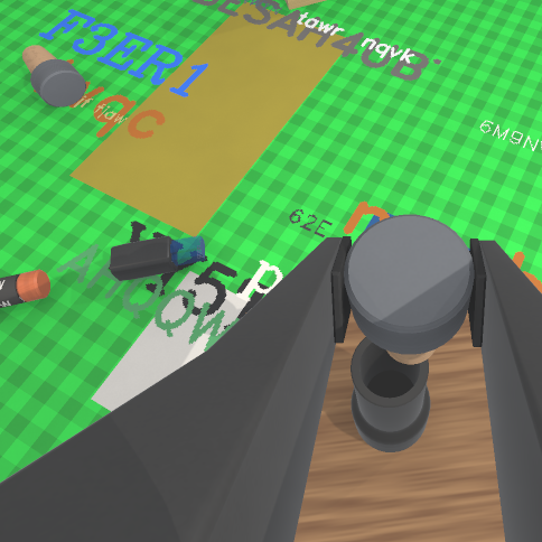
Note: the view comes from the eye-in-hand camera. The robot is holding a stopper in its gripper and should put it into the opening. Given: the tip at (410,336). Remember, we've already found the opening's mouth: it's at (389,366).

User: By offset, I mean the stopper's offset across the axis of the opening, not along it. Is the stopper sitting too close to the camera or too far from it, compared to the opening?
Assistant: Too close
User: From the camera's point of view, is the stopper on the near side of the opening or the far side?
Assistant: The near side.
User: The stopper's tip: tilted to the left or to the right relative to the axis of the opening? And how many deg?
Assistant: 2° right
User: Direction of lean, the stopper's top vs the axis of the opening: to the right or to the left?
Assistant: left
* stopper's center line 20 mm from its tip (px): (409,307)
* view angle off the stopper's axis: 19°
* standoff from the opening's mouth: 32.4 mm
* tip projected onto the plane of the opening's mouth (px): (408,370)
